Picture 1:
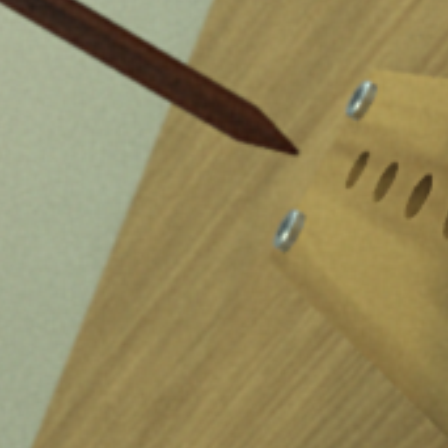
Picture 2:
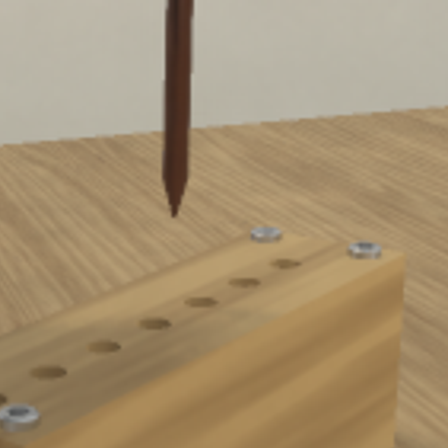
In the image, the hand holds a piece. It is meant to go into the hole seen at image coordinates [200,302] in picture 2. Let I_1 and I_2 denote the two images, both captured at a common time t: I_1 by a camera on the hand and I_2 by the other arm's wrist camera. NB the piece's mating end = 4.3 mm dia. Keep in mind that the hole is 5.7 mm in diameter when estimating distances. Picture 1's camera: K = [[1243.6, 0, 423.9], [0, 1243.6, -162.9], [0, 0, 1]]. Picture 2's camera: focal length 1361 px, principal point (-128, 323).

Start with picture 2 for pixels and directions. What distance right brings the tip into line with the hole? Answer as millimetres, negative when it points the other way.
+4.5
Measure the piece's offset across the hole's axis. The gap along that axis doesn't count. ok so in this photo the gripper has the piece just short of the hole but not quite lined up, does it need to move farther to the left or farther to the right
farther to the right
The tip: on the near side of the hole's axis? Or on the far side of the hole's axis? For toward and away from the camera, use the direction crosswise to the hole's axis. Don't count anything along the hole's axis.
near side
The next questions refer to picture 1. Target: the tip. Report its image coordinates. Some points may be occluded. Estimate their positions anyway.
(298, 153)
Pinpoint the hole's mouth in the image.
(418, 196)
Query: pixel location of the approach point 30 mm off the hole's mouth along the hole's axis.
(194, 64)
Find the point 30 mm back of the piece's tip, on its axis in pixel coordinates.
(55, 11)
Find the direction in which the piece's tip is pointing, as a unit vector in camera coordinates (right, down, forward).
[0.83, 0.54, 0.16]
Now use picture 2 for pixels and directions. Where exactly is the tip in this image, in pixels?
(174, 216)
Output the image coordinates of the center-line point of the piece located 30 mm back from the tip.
(178, 35)
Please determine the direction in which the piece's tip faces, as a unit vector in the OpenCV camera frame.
[0.04, 0.95, 0.30]
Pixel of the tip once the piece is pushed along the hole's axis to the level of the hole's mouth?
(173, 305)
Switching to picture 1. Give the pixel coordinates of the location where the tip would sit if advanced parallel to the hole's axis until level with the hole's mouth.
(418, 223)
